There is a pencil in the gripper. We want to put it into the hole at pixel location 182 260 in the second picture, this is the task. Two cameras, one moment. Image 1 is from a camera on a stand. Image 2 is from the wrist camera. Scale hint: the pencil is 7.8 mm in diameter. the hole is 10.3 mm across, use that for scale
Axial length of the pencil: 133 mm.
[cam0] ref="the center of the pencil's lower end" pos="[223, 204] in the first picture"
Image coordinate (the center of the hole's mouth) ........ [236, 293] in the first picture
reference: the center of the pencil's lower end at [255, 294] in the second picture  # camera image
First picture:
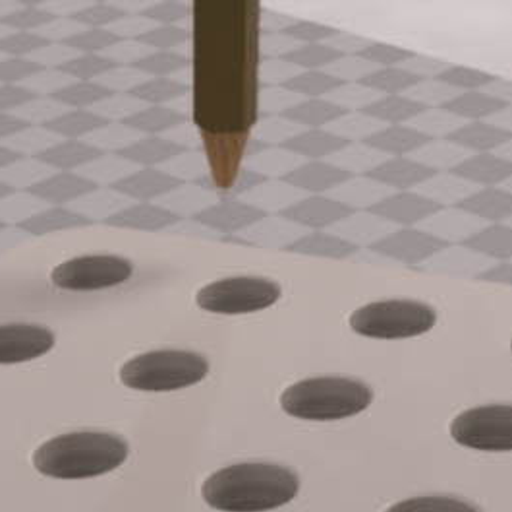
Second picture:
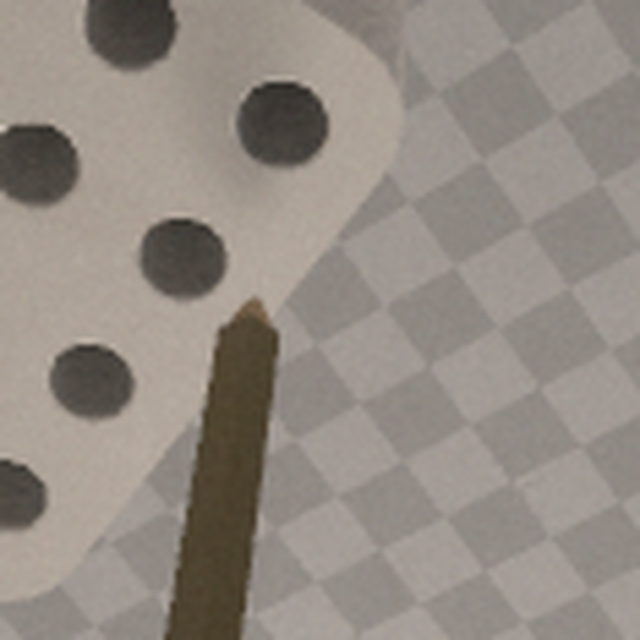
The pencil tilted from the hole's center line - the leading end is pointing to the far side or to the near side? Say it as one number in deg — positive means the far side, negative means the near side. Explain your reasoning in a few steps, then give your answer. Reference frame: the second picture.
If it were straight, the pencil would be seen about 27° from end-on
It's seen about 31° from end-on
Its back end leans 31 - 27 = 4° to the far side, so its leading end points to the near side
Answer: -4
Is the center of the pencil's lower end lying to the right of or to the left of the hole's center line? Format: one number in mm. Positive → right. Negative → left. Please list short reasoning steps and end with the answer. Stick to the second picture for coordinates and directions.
Leading end at [255, 294], hole at [182, 260]
Gap along the axis ≈ 7.8 mm
Pushed straight in, it lands at [260, 264]
Its miss has a component of 77.6 px right
Scale that way ≈ 8.6 px/mm
Offset = 77.6 / 8.6 = 9.0 mm
Answer: 9.0
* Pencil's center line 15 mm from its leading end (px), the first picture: [225, 87]
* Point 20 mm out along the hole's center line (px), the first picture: [226, 138]
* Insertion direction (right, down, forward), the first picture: [0.05, 0.83, 0.55]
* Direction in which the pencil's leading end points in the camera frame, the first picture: [-0.03, 0.83, 0.55]
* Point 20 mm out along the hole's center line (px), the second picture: [164, 340]
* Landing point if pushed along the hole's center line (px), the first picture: [227, 261]
